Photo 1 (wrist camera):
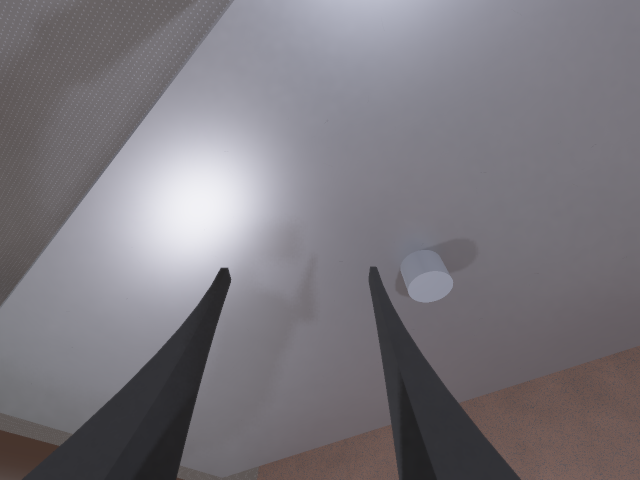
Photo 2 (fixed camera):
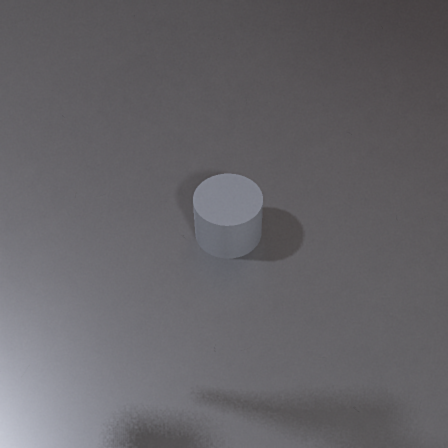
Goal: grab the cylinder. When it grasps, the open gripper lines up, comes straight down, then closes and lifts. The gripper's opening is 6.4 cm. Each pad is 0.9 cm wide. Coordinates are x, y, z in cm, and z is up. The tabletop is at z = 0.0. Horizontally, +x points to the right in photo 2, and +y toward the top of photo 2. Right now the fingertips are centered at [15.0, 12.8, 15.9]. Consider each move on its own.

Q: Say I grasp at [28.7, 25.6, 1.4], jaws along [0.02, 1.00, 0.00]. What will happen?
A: It's held firmly, and lifts cleanly.

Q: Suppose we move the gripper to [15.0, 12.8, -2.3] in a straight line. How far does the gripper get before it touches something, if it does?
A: About 16.0 cm

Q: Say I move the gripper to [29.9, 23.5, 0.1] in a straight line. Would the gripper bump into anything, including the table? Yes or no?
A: Yes

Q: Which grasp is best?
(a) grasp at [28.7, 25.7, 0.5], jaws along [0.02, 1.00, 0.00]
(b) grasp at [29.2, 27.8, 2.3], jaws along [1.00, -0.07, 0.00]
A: (a)

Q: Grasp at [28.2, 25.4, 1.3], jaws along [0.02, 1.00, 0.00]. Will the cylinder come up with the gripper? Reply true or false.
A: true
